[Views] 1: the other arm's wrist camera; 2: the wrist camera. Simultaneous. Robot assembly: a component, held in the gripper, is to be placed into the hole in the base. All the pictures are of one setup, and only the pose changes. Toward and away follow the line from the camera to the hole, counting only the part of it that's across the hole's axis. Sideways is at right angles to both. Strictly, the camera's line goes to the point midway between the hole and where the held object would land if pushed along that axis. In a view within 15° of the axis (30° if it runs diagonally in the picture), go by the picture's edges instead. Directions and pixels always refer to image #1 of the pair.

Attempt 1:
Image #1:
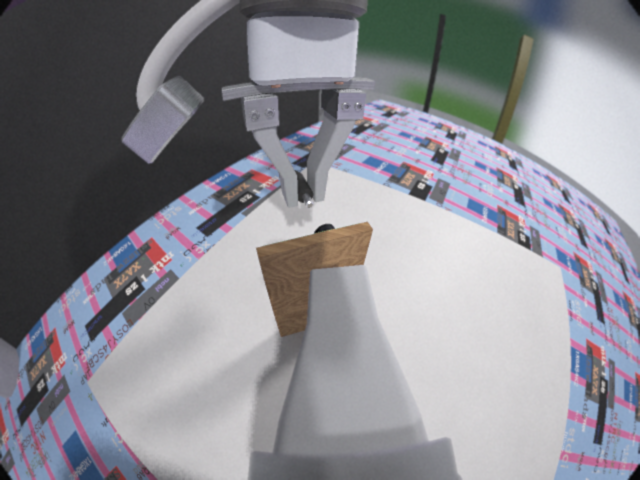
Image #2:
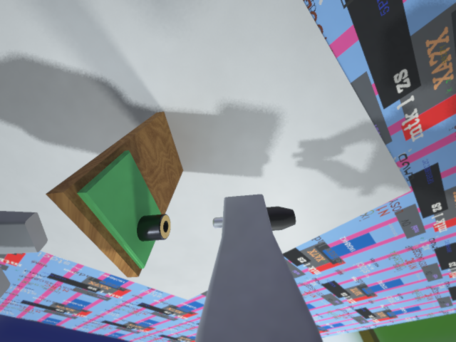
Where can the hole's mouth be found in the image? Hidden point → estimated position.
(324, 231)
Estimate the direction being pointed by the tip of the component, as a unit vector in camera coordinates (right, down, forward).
[0.34, 0.69, -0.63]

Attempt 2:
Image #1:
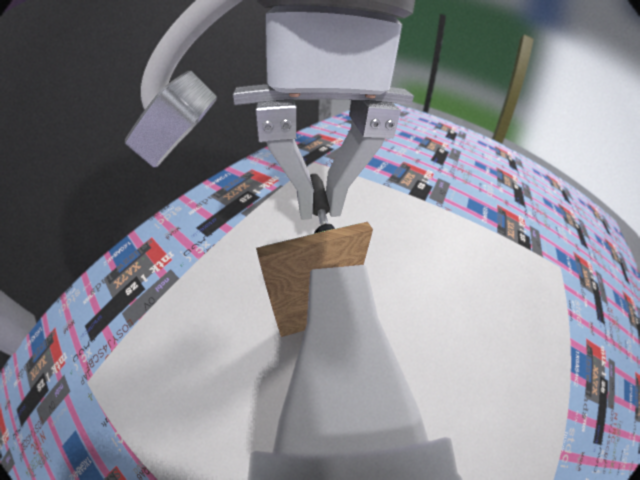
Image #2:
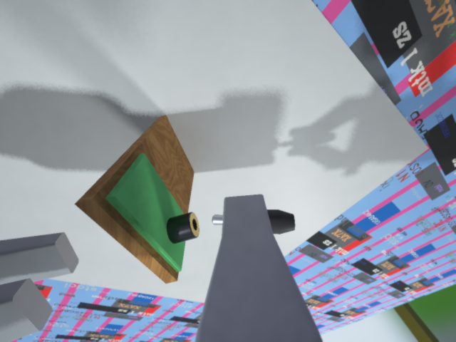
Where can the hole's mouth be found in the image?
(324, 231)
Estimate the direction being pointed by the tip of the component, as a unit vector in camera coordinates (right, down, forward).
[0.18, 0.86, -0.47]

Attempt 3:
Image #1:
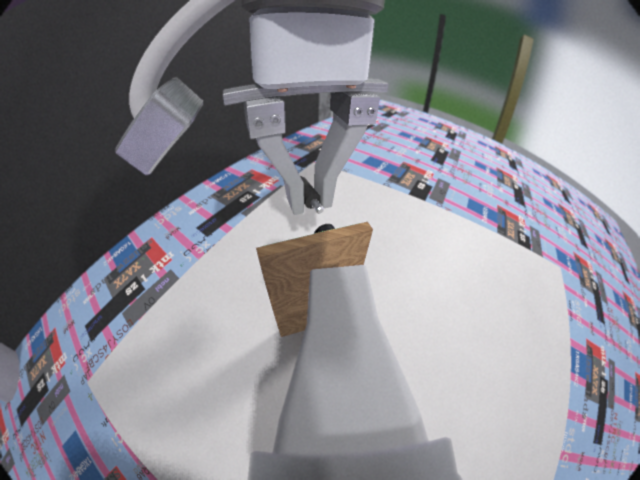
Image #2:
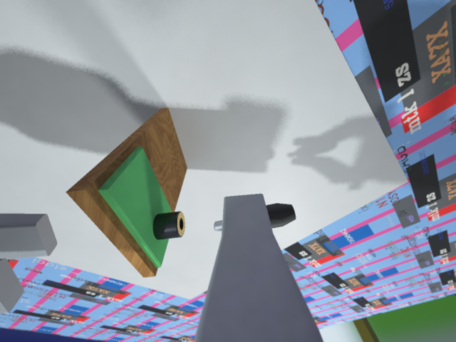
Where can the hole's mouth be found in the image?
(324, 231)
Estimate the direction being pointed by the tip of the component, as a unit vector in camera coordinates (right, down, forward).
[0.45, 0.66, -0.60]

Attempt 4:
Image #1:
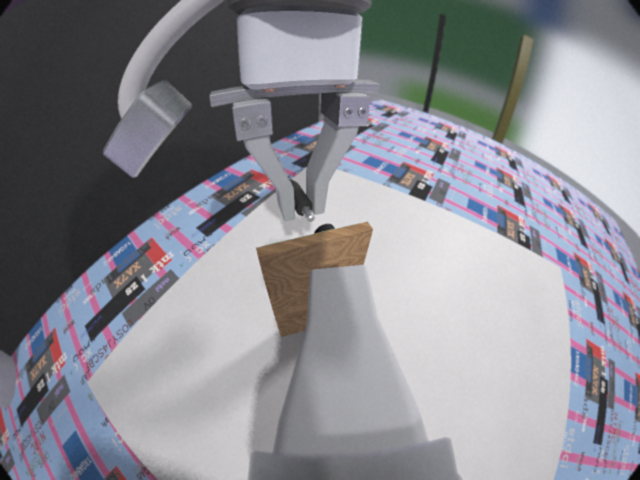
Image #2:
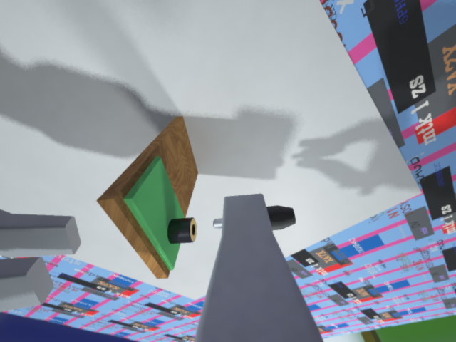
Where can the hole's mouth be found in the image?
(324, 231)
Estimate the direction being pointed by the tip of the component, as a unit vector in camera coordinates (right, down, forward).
[0.44, 0.69, -0.57]

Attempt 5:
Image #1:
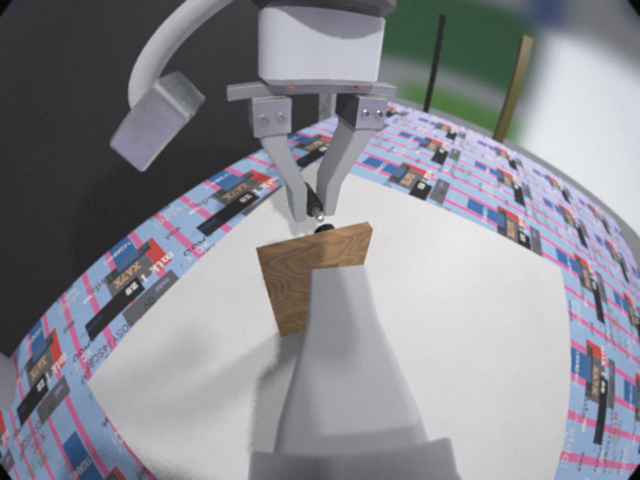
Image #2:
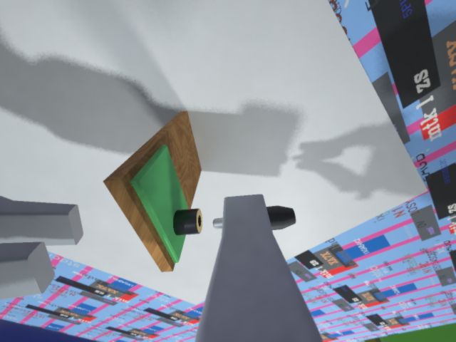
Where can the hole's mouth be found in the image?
(324, 231)
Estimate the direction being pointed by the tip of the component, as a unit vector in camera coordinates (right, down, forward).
[0.38, 0.69, -0.62]

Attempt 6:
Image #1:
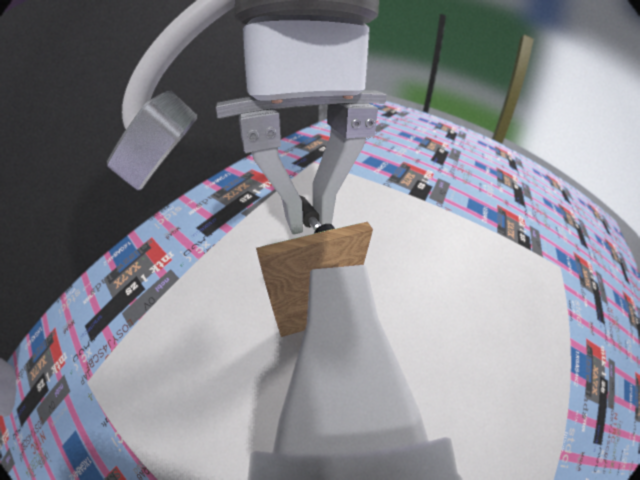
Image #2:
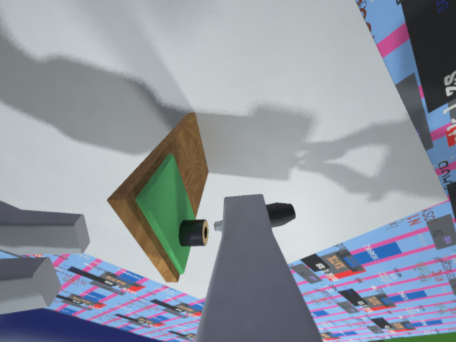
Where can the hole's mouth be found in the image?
(324, 231)
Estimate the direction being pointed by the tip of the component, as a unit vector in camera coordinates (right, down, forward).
[0.41, 0.56, -0.72]
